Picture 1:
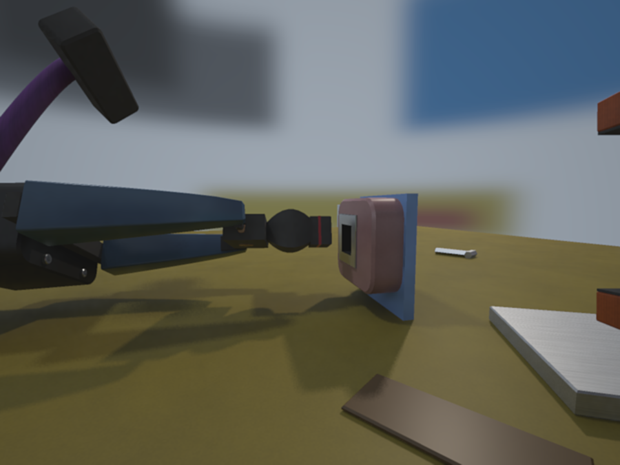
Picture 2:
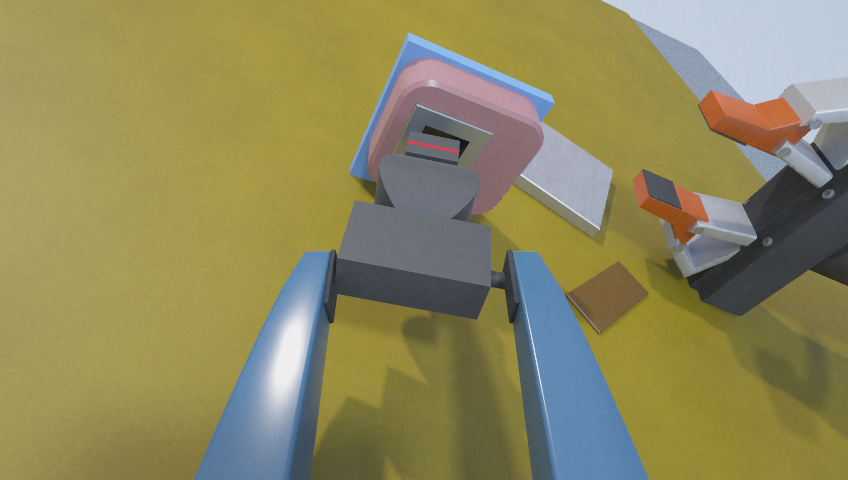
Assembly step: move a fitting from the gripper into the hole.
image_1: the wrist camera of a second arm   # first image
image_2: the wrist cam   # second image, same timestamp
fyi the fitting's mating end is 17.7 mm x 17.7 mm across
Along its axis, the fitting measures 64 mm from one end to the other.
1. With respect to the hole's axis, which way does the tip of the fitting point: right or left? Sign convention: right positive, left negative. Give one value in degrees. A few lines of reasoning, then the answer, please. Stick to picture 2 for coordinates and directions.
Tip at [430, 155]
50 mm back along its center line: [415, 254]
If it were straight, that would be at [435, 261]
The difference has a component of 19.3 px left
At about 3.42 px/mm, that's 19.3 / 3.42 = 5.6 mm
Its back end leans asin(5.6 / 50) = 6° that way, so its tip points right
Answer: 6
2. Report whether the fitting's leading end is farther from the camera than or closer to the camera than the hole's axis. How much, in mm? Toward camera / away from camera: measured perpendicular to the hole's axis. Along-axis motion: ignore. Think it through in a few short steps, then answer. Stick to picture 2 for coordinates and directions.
Picture 2: tip at [430, 155], hole at [437, 151]
Picture 1: tip at [329, 232], hole at [346, 239]
Let g be the gap along the axis, d the offset away from picture 2's camera, and s the offset to the right in picture 2
s ≈ -2.5 mm
In picture 2 it looks 1.1 mm out along the axis: 0.61 g + 0.79 d + 0.01 s = 1.1
In picture 1 it looks 10.5 mm out along the axis: 0.94 g - 0.12 d - 0.31 s = 10.5
Solving: g = 9.6 mm, d = -6.0 mm
Answer: 6.0 mm closer
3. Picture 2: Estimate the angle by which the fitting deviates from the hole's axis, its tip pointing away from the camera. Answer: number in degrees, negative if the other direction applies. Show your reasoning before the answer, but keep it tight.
If it were straight, the fitting would be seen about 38° from end-on
It's seen about 35° from end-on
Its back end leans 38 - 35 = 3° closer to the camera, so its tip points farther from the camera
Answer: 3
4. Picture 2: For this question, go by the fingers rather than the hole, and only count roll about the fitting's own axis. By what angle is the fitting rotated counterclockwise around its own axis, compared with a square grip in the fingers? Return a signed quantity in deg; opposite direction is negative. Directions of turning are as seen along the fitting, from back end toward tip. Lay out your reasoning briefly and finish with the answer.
Across its tip, its midline runs from [408, 150] to [453, 159]
Square in the fingers, that would run from [407, 154] to [454, 156]
So it's rolled about 9° clockwise
Answer: -9
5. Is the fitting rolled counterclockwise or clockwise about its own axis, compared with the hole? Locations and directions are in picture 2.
Counterclockwise
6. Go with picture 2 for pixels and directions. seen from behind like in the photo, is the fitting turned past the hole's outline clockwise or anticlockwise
anticlockwise
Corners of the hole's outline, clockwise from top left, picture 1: [341, 223], [351, 225], [351, 255], [341, 251]
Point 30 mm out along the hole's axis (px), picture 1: [299, 240]
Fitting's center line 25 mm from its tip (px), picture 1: [290, 232]
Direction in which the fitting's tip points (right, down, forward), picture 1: [1.00, 0.00, 0.09]
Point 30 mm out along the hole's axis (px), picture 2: [440, 205]
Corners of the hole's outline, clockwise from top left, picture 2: [425, 125], [470, 141], [448, 176], [406, 161]
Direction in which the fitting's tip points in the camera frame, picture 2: [0.10, -0.70, 0.71]
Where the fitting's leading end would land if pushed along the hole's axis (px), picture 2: [430, 139]
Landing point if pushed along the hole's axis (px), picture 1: [343, 232]
